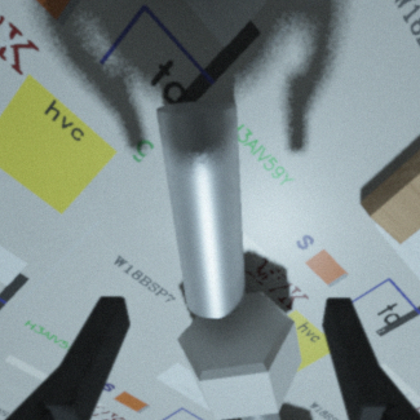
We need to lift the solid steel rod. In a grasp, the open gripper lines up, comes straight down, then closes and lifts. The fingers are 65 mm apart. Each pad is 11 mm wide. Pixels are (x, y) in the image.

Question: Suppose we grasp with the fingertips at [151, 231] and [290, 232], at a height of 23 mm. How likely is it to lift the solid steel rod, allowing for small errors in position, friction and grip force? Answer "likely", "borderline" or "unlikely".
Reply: borderline
